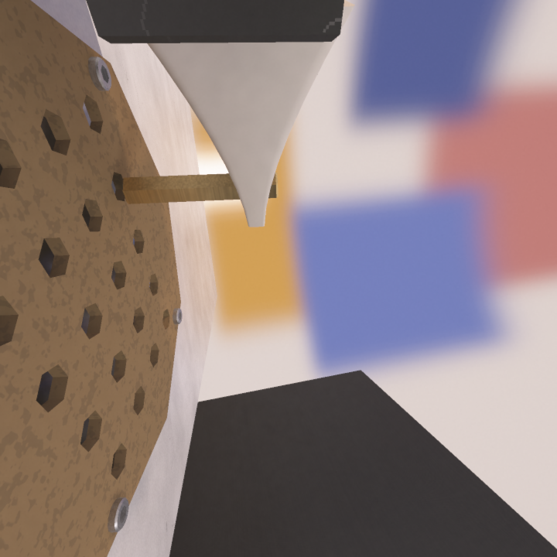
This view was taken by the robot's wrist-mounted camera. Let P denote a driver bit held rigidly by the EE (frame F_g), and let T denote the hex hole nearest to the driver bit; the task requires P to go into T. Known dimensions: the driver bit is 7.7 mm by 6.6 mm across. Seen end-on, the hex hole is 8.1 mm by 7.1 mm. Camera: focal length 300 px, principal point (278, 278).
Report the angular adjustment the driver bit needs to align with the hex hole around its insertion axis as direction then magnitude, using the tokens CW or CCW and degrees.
CW 7
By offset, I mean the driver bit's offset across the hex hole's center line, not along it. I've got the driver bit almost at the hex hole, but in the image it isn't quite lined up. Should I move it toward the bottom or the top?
top
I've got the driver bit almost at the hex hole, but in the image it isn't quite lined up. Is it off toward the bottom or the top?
bottom
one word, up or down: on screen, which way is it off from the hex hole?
down
